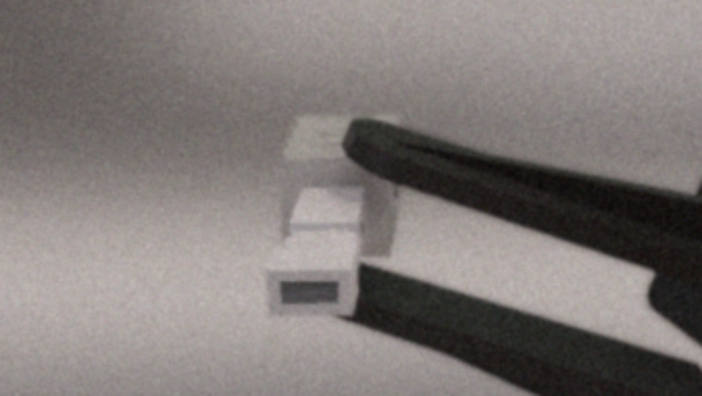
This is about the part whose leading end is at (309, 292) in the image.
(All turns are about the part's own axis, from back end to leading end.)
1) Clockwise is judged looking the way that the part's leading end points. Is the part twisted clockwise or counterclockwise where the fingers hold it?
Clockwise
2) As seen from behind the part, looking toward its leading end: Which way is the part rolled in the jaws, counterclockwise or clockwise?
Clockwise
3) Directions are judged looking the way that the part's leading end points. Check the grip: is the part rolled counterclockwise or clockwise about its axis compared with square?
Clockwise
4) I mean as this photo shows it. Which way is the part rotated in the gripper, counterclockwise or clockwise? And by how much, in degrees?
Counterclockwise, 24°
